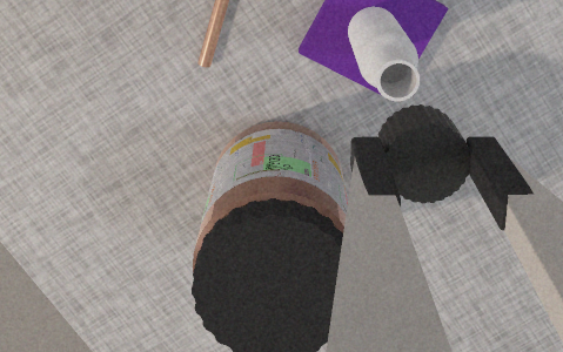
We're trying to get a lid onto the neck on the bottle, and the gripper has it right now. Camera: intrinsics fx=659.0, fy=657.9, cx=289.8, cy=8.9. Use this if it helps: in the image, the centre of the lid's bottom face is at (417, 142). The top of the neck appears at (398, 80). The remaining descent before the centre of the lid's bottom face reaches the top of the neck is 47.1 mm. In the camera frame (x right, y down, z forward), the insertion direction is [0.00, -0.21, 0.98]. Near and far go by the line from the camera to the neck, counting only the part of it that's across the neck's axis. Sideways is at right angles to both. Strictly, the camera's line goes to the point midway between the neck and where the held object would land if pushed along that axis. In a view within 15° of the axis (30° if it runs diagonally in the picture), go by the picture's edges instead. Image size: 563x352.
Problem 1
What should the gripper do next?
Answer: Swing the lid's back end 2° nearer to the camera, pivoting on its leading end. Move the lid 3.2 mm to the right and 1.7 mm nearer to the camera. Then guide it straight on.
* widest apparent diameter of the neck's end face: 44 px
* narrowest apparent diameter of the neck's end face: 42 px
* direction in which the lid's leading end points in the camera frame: [-0.03, -0.24, 0.97]
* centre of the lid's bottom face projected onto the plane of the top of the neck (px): (392, 88)
